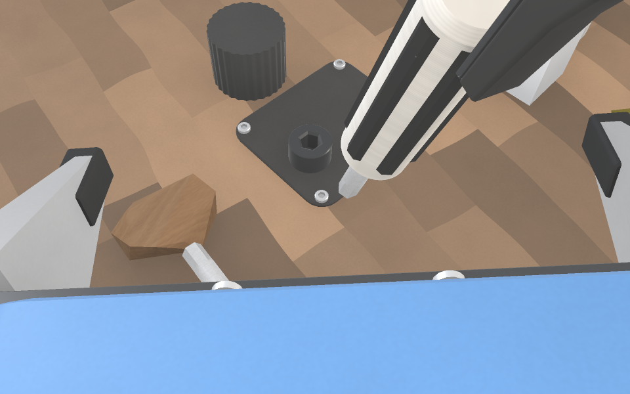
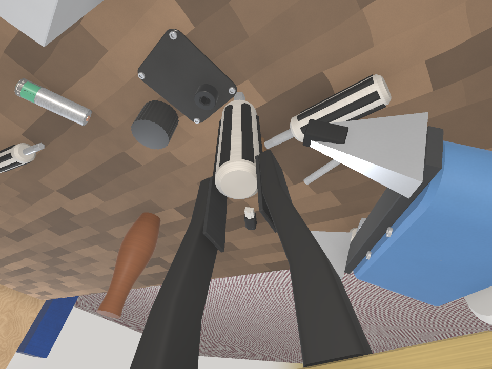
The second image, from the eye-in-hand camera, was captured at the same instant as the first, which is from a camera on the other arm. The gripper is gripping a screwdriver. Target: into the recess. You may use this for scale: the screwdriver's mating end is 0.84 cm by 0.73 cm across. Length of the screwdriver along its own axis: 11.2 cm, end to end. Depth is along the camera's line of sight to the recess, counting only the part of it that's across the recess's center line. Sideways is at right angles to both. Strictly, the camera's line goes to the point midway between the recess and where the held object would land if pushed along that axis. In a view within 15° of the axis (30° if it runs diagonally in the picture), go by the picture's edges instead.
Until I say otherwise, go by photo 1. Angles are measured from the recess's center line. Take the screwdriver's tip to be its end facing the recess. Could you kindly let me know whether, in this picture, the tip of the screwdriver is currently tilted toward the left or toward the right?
The tip is tilted toward the left.
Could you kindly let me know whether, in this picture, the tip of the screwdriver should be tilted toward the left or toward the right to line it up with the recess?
The tip should be tilted toward the right.
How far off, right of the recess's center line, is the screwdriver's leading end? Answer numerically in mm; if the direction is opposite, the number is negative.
17
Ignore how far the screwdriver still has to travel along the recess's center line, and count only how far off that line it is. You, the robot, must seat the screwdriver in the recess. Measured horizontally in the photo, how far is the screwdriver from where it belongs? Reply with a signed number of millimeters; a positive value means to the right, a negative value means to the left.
+17 mm
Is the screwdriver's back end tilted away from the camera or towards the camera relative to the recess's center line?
Towards
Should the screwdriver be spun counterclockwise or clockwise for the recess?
Counterclockwise
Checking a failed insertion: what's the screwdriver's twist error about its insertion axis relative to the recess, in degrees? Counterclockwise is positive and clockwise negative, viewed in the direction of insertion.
-15°
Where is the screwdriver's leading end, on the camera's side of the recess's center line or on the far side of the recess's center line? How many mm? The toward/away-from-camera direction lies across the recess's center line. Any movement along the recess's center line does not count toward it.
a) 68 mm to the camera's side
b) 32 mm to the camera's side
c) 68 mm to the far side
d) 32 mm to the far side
b
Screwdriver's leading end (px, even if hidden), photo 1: [347, 189]
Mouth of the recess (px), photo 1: [310, 140]
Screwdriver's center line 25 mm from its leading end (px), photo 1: [365, 161]
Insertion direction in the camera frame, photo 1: [-0.02, 0.56, 0.83]
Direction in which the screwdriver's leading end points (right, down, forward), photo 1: [-0.22, 0.39, 0.90]
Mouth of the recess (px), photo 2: [204, 101]
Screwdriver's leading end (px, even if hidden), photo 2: [239, 96]
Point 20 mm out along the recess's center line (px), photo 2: [198, 115]
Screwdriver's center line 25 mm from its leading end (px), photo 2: [239, 109]
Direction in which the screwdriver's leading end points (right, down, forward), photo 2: [0.00, -0.63, 0.78]
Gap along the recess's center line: 11 mm
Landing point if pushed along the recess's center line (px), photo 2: [241, 88]
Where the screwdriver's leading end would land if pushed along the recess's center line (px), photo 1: [345, 204]
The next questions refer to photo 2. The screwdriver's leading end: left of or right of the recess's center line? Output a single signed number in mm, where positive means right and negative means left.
25
